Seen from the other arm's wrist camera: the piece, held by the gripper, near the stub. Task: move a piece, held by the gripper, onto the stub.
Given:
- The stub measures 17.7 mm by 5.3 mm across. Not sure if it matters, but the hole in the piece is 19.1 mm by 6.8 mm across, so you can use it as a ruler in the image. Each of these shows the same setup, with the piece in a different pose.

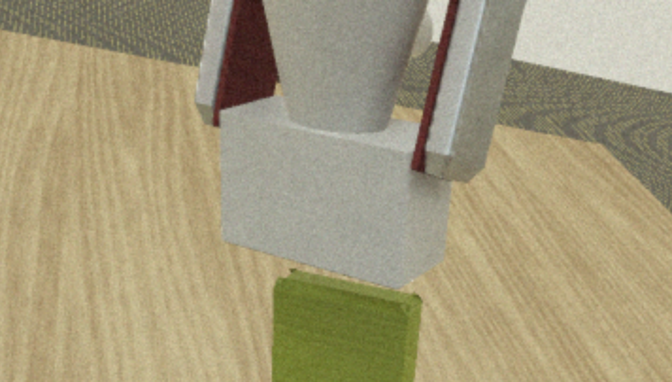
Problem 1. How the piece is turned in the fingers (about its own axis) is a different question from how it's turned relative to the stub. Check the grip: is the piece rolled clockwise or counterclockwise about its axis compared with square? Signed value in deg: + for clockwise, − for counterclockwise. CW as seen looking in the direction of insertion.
0.0
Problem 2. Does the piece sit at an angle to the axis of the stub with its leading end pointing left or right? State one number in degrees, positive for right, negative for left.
0.0
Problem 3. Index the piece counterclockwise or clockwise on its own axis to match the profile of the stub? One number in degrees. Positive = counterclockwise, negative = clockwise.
8.7
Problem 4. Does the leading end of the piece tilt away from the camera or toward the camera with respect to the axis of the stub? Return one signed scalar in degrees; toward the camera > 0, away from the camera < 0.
0.0
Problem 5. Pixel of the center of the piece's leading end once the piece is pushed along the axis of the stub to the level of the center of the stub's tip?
(329, 298)

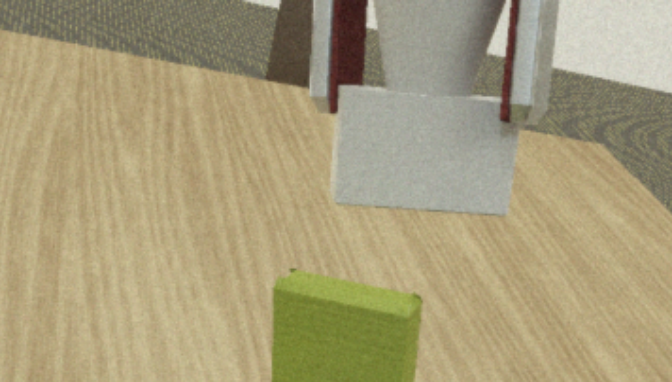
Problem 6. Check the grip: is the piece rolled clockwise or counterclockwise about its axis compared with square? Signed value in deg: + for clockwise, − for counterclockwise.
-27.2
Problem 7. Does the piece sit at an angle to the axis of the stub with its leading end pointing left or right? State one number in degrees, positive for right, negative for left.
-1.0
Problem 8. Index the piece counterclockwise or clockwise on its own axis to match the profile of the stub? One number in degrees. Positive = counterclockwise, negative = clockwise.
-26.3
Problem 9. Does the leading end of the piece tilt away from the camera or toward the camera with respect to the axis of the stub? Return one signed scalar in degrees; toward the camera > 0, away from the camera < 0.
8.9
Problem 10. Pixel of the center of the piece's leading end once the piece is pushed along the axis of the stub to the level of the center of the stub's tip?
(414, 229)

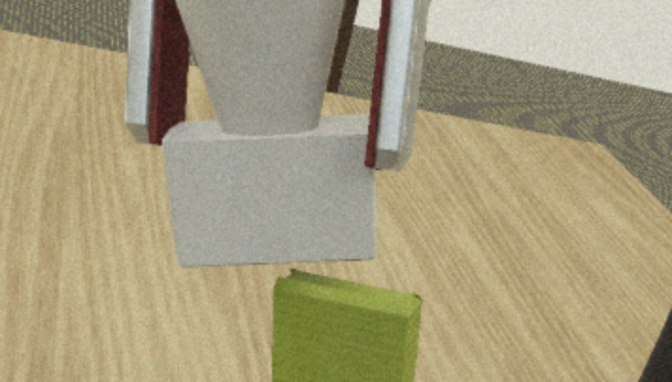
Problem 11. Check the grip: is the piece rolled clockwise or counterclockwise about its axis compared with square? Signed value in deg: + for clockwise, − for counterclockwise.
-12.4
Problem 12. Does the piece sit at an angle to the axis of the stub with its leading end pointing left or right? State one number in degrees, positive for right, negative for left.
5.1
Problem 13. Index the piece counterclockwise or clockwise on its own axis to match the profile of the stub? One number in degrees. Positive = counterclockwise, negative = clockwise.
-23.6
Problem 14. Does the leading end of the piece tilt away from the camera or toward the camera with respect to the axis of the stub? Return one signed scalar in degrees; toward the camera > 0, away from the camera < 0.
2.5
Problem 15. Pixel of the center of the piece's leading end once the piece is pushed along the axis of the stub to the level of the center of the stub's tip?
(278, 271)

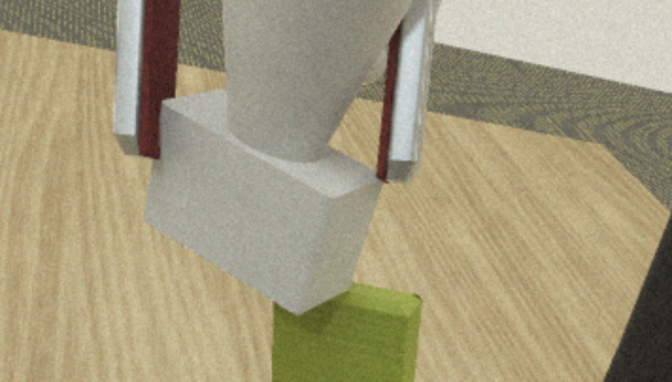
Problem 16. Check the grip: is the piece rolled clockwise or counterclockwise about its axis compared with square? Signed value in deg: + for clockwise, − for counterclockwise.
25.0
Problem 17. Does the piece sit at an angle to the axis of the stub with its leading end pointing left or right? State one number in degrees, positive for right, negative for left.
-12.6
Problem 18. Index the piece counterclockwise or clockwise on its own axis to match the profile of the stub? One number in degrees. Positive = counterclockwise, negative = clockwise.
10.1
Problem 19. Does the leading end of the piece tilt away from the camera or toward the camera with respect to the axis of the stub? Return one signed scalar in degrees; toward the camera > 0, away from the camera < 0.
-6.8
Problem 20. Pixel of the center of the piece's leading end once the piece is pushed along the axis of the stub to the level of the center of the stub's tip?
(246, 283)

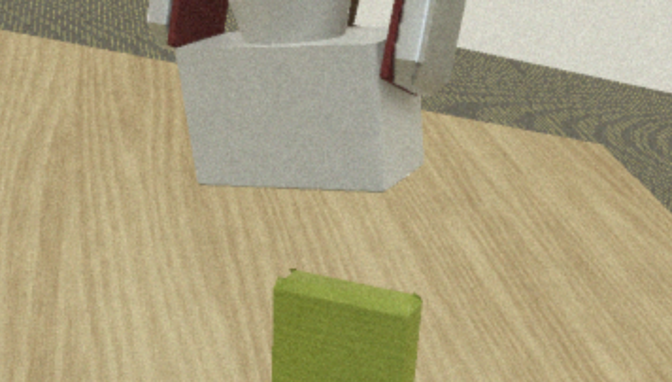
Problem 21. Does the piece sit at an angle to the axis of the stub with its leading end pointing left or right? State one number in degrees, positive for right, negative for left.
8.4
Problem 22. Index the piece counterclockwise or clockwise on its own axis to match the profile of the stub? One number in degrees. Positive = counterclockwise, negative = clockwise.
3.3
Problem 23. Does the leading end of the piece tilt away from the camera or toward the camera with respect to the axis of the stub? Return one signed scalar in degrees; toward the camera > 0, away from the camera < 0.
1.6
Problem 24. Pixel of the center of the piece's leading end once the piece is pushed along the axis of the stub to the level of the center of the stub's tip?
(306, 288)

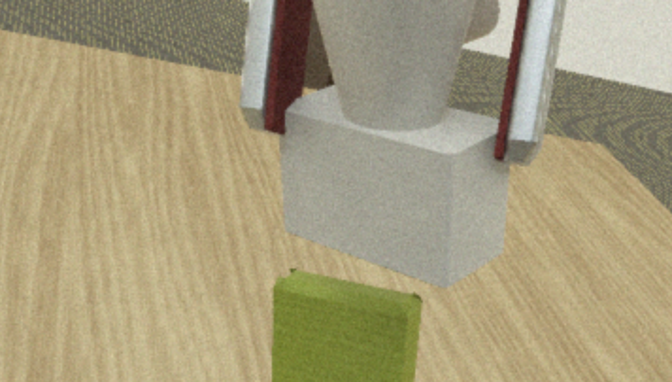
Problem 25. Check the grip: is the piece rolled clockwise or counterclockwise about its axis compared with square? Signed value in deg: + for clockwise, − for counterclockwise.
25.0
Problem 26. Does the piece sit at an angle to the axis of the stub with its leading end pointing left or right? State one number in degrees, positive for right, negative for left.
4.1
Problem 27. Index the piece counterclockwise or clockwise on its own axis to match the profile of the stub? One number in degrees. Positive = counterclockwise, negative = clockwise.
17.9
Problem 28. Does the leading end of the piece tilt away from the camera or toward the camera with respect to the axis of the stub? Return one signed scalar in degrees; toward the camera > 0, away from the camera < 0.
-5.4
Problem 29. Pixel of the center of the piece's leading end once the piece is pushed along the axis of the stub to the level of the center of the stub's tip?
(386, 300)

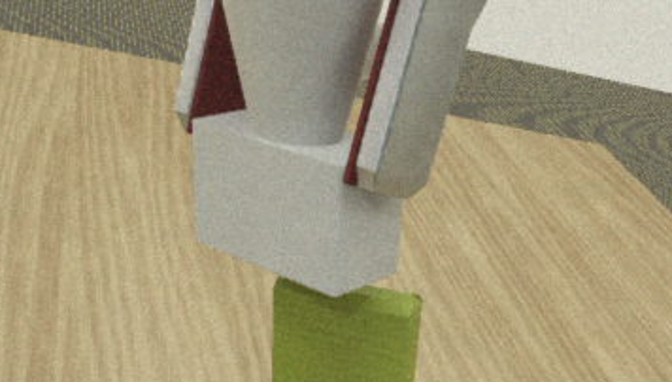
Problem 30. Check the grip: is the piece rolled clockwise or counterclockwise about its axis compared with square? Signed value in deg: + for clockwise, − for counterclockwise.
0.0
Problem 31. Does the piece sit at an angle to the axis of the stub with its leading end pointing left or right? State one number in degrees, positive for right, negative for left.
0.0
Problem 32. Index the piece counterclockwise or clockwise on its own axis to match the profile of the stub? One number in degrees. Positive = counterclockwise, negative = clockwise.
19.4
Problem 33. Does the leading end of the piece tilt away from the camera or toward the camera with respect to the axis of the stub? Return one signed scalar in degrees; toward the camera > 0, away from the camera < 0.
0.0
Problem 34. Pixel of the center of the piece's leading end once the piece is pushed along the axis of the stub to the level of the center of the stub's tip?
(293, 281)

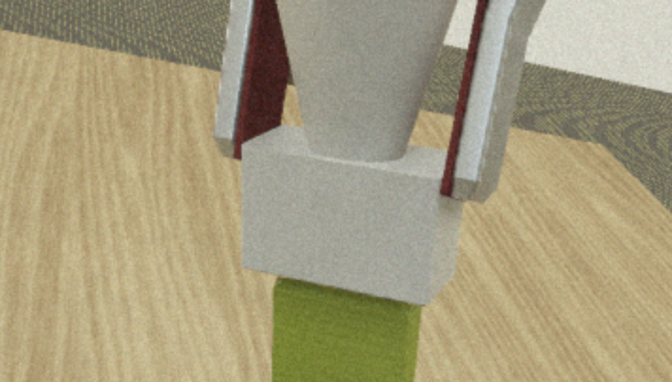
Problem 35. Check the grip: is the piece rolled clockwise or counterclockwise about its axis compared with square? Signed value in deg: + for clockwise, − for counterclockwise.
0.0
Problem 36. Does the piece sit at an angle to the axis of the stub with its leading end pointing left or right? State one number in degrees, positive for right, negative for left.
0.0
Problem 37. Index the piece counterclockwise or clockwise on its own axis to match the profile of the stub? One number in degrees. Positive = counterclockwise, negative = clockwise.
0.0
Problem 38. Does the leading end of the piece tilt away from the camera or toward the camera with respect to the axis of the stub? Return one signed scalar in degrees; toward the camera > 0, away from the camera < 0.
0.0
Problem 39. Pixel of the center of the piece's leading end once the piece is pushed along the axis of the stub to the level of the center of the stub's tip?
(348, 285)
